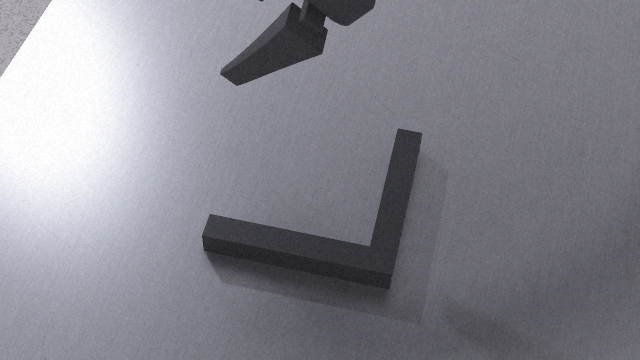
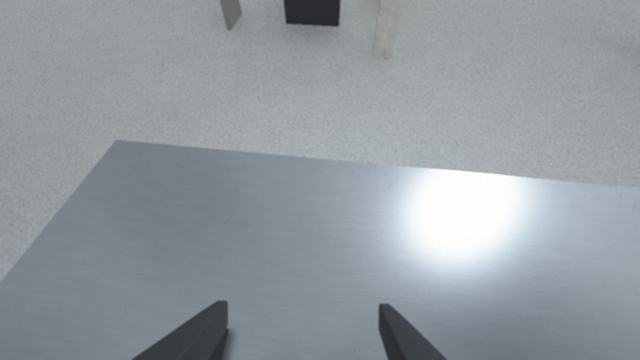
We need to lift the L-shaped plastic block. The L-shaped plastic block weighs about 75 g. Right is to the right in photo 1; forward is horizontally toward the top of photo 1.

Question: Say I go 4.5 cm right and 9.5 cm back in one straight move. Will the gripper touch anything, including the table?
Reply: No
